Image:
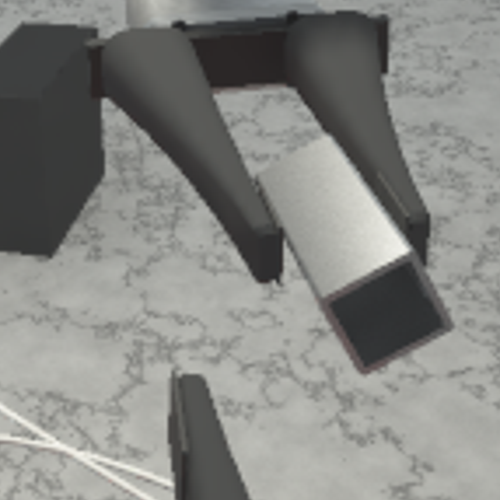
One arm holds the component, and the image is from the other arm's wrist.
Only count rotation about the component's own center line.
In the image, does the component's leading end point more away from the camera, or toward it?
toward
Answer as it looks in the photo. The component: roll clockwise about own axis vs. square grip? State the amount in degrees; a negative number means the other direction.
-27
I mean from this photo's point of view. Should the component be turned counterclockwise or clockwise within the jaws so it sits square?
clockwise
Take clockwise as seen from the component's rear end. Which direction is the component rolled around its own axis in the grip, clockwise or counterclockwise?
clockwise
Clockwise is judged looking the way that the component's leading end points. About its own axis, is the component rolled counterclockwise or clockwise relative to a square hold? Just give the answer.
clockwise
